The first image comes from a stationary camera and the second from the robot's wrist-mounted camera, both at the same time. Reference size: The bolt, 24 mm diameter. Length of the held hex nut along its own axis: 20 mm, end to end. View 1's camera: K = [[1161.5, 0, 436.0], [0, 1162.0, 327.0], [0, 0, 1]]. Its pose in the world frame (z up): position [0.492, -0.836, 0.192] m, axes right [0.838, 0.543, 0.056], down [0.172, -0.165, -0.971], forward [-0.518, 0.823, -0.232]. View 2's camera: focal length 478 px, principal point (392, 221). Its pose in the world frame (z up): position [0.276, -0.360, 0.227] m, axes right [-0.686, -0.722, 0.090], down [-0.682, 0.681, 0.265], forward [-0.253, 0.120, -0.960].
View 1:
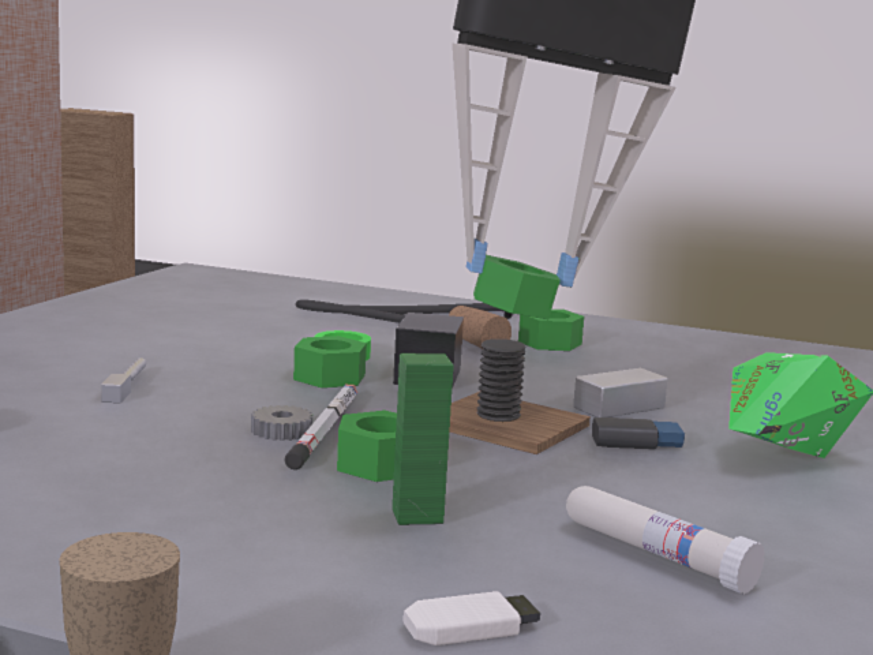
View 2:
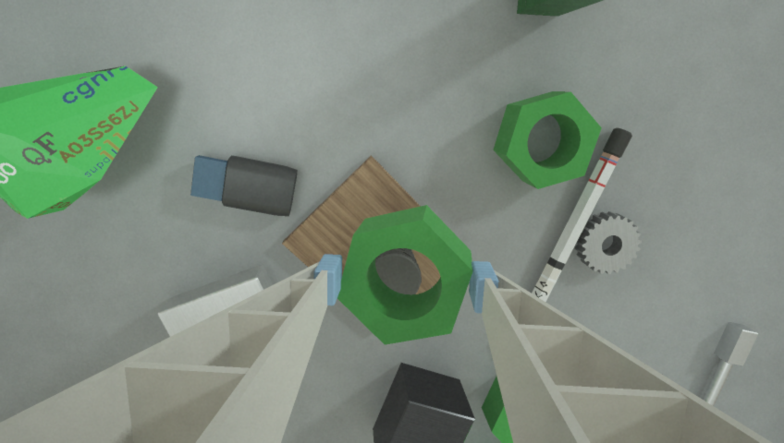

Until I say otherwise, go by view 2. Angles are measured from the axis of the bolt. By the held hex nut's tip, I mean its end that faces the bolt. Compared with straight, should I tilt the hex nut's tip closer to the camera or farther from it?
Closer to the camera.
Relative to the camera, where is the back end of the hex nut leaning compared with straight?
Toward the camera
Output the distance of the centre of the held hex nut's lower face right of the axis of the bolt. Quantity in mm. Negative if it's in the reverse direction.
7.6
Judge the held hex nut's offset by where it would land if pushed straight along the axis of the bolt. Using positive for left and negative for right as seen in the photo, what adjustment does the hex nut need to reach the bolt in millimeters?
+7.6 mm
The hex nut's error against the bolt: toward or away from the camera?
Toward
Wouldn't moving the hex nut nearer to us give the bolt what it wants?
No
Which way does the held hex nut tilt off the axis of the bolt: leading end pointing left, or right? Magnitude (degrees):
right, 12°
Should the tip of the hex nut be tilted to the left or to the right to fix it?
The tip should be tilted to the left.
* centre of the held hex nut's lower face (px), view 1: (510, 305)
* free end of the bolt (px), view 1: (503, 344)
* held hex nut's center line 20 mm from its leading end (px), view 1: (521, 267)
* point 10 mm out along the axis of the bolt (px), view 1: (504, 325)
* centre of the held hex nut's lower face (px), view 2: (409, 262)
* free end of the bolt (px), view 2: (393, 280)
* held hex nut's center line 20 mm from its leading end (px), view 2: (403, 284)
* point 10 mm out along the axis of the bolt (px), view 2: (395, 290)
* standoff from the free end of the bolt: 24.1 mm
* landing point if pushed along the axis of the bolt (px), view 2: (401, 242)
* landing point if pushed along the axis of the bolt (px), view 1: (506, 352)
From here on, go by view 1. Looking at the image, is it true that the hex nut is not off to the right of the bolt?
No
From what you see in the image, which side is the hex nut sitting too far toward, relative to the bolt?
The right
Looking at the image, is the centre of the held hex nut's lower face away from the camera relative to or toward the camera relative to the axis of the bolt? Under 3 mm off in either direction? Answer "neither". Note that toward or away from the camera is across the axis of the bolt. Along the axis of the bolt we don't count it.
toward
